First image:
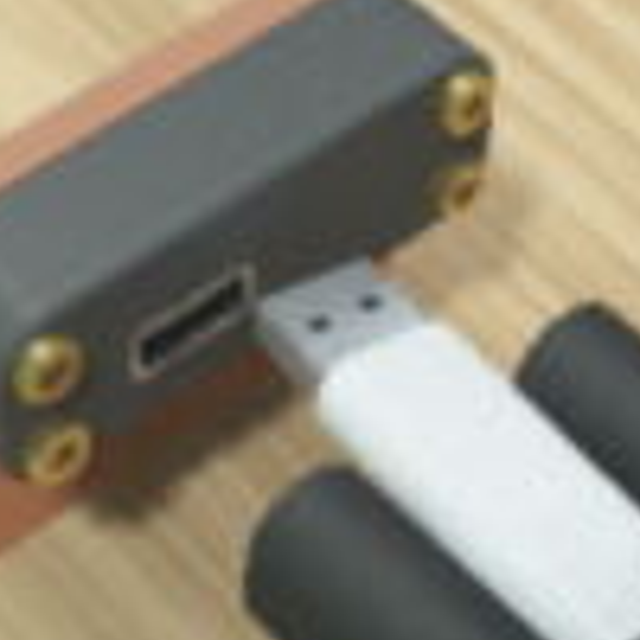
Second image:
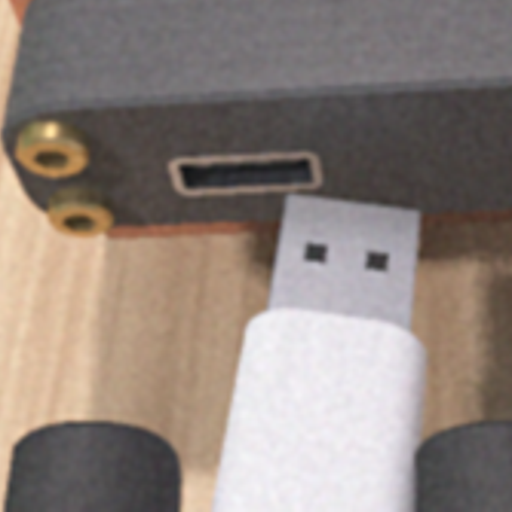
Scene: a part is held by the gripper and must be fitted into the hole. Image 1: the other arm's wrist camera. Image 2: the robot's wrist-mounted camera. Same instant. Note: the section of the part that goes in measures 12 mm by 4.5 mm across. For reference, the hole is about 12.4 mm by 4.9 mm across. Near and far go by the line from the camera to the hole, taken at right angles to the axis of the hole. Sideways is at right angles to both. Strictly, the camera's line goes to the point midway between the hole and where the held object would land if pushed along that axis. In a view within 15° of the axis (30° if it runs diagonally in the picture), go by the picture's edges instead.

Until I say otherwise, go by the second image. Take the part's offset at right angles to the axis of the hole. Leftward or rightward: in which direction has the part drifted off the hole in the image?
Rightward

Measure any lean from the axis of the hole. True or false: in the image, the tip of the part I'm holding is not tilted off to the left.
True

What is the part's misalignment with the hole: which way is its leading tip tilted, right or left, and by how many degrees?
Right, 9 degrees

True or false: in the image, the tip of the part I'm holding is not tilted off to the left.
True

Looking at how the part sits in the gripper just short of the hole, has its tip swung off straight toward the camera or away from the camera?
Its tip has swung 7° away from the camera.

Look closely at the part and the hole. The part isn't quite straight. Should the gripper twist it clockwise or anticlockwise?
anticlockwise

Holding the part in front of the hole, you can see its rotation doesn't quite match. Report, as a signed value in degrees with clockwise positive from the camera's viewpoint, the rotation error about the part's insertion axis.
+5 degrees

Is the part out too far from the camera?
No

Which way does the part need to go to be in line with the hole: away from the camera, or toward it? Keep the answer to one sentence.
It needs to go away from the camera.
